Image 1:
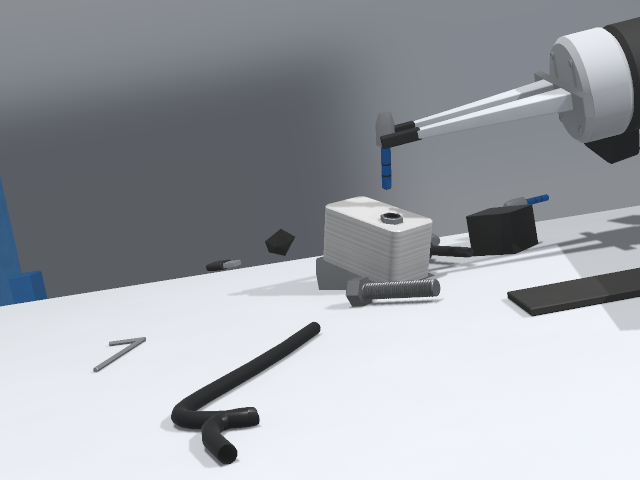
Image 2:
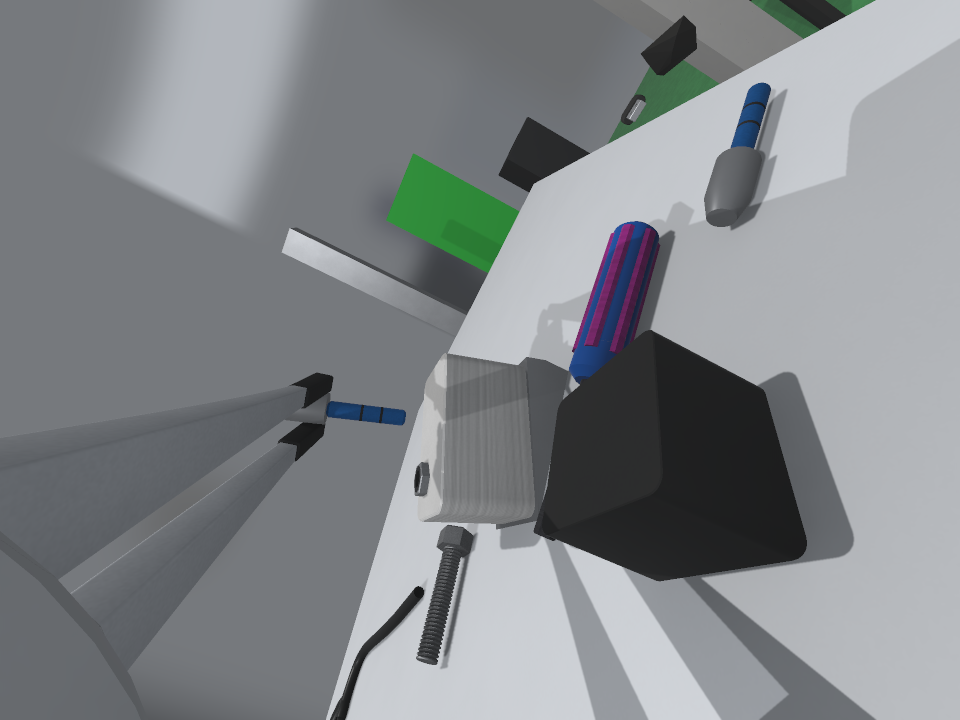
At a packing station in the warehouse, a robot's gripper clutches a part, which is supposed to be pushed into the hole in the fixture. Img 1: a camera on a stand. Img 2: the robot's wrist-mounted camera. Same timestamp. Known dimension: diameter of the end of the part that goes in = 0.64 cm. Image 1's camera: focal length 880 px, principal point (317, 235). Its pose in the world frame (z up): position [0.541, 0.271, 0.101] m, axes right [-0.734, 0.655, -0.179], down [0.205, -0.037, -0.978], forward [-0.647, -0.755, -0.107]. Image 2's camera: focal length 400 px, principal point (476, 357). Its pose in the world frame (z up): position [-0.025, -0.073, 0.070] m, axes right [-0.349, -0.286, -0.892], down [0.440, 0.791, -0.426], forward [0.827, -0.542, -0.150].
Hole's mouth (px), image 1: (391, 215)
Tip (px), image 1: (386, 188)
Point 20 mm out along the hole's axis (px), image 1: (393, 185)
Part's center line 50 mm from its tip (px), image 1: (384, 113)
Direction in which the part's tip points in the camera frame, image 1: [0.06, 0.93, 0.37]
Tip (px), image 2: (405, 418)
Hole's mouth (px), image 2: (417, 479)
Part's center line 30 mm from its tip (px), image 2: (327, 408)
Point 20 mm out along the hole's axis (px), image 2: (368, 475)
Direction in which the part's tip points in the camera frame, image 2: [0.96, 0.15, 0.22]
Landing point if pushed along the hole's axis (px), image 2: (429, 420)
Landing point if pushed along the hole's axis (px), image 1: (385, 203)
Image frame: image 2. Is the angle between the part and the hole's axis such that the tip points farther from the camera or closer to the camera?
Closer
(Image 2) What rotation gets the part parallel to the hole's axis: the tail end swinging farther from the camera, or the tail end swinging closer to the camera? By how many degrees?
Closer, 5 deg
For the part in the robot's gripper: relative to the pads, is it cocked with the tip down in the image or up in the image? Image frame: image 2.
Up
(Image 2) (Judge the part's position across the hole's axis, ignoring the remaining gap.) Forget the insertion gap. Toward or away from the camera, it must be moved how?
Away from the camera
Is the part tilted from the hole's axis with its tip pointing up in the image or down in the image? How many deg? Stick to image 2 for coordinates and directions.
Down, 1 deg
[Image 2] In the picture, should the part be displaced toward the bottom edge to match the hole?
Yes
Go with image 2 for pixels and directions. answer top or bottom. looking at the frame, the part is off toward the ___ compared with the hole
top
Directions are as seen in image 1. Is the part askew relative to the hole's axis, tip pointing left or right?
Right
